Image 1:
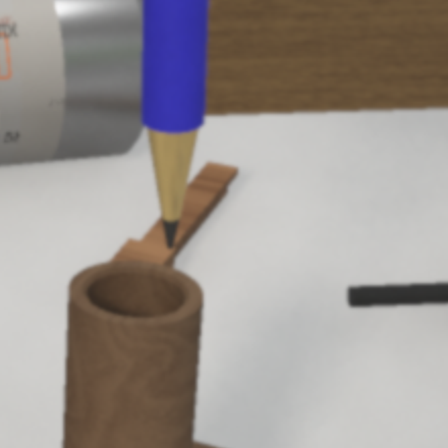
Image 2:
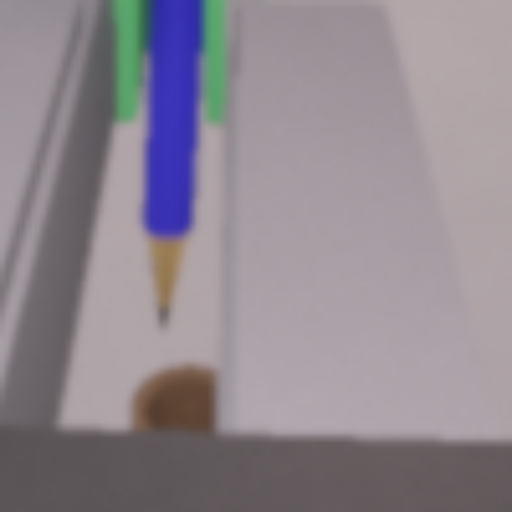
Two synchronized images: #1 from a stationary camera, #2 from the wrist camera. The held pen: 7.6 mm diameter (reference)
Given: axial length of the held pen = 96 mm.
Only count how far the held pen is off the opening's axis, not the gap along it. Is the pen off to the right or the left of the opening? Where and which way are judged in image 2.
It's off to the left.
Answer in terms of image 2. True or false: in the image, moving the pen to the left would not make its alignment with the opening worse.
False
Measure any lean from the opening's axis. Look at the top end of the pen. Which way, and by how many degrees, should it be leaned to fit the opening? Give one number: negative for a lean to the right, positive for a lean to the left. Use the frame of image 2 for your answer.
+2°
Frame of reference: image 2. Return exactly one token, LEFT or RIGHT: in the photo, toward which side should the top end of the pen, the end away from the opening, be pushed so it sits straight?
LEFT
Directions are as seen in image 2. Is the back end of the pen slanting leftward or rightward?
It slants rightward.
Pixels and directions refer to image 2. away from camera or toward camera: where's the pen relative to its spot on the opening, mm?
away from camera, 5.1 mm
